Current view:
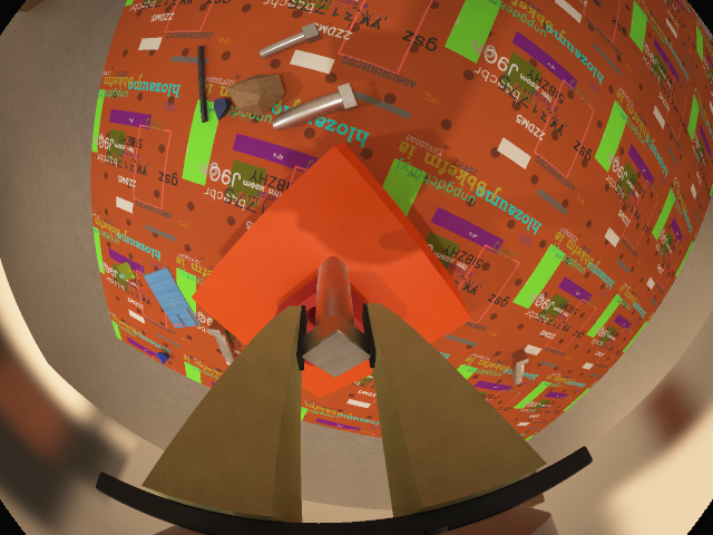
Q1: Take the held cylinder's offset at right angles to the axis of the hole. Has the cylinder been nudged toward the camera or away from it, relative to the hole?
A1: Toward it
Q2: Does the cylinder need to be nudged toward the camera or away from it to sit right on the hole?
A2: Away from it
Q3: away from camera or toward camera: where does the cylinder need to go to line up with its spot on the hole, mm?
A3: away from camera, 40.5 mm
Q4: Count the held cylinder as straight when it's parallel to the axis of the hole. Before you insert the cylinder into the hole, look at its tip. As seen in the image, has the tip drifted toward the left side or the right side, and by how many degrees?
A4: The left side, 8 degrees
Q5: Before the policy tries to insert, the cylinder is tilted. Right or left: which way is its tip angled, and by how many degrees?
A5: Left, 8 degrees
